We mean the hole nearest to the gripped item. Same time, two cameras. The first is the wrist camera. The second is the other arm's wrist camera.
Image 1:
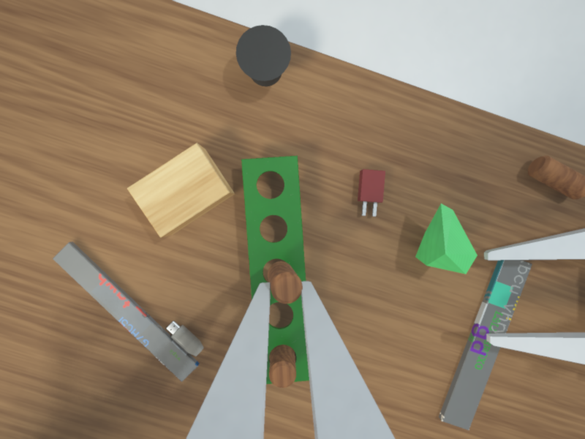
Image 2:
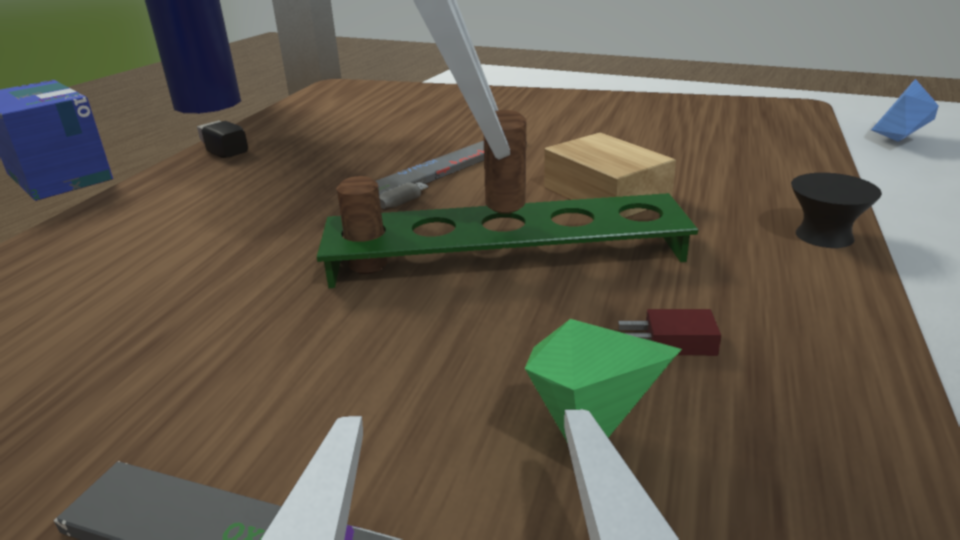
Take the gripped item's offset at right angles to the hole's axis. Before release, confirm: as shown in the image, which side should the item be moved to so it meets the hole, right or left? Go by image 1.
Left
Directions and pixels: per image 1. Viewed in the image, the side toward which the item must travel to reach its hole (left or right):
Left
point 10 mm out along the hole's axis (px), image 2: (502, 201)
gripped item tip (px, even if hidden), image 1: (280, 273)
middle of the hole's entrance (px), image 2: (503, 221)
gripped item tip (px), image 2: (505, 205)
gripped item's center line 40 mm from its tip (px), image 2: (504, 119)
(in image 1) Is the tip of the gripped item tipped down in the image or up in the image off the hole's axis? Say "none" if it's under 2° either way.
none
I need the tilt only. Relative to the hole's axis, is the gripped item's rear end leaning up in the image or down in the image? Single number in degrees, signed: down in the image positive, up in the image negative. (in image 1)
-1
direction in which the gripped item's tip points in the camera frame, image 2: [0.03, 0.82, 0.58]
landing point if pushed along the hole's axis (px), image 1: (280, 271)
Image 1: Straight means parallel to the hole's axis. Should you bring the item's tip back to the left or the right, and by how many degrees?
The right, 6°
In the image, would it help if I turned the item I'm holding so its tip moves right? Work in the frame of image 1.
Yes
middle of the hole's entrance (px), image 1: (276, 272)
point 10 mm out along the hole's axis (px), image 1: (276, 275)
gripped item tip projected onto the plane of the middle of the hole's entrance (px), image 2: (505, 224)
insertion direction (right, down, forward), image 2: [0.04, 0.87, 0.49]
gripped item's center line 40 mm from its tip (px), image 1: (287, 288)
